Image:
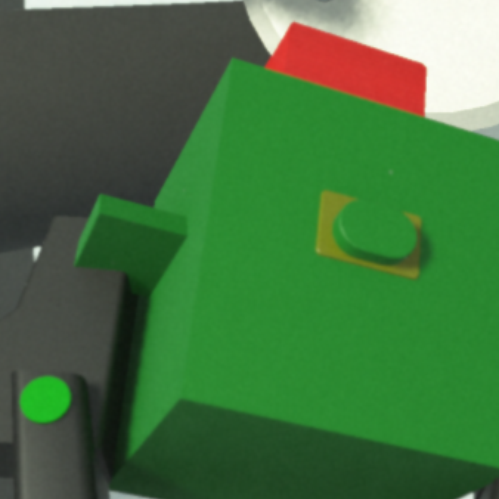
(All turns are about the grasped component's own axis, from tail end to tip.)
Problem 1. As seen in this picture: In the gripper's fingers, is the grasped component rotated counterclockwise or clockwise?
clockwise
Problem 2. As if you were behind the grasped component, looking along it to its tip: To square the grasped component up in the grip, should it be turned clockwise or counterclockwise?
counterclockwise
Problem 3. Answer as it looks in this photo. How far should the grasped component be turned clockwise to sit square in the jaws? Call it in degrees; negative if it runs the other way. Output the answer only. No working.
-19
